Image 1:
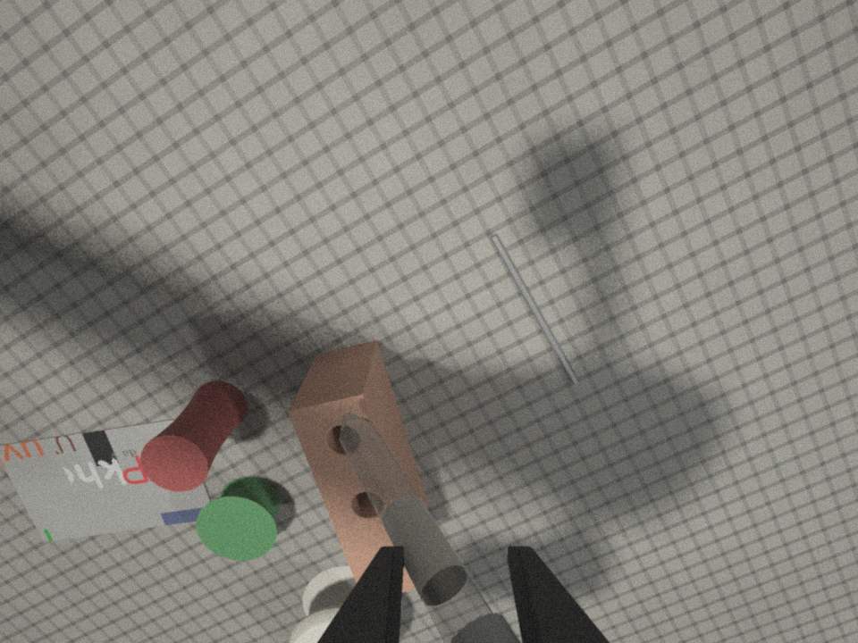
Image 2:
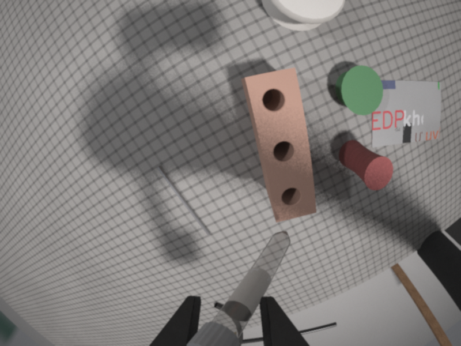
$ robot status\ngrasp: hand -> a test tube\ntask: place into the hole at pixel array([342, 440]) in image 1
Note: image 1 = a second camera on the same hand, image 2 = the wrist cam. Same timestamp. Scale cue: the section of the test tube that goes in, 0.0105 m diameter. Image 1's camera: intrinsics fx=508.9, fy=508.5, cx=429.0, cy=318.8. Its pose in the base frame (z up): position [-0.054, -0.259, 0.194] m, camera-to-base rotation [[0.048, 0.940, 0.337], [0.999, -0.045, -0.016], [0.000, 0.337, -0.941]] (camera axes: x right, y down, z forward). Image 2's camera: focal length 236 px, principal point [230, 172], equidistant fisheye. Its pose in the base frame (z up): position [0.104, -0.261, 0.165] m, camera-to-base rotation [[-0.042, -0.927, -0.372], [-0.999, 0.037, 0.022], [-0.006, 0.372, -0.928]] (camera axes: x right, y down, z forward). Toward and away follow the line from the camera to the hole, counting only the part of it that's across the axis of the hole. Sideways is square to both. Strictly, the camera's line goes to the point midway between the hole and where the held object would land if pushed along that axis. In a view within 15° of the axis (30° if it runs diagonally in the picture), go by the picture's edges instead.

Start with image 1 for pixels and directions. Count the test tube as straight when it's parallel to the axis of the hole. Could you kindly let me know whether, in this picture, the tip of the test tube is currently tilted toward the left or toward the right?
The tip is tilted toward the left.
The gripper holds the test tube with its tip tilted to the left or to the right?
The tip is tilted to the left.
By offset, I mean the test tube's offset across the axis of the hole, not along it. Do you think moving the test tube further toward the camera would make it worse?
Yes
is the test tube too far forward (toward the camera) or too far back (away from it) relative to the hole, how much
too far forward, 17 mm
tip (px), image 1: [347, 415]
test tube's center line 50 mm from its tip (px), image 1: [417, 538]
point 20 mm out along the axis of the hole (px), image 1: [332, 478]
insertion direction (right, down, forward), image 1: [0.00, -0.34, 0.94]
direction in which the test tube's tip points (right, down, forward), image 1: [-0.44, -0.39, 0.80]
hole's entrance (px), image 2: [291, 197]
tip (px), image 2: [285, 232]
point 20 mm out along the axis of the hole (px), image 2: [300, 215]
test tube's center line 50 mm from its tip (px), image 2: [251, 289]
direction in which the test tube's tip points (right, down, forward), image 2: [0.45, -0.24, 0.86]
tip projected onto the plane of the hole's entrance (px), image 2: [281, 221]
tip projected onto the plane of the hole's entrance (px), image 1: [352, 396]
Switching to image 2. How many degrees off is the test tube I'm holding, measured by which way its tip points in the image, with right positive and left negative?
21°
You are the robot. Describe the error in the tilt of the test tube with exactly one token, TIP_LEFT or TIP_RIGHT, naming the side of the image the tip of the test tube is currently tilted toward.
TIP_RIGHT
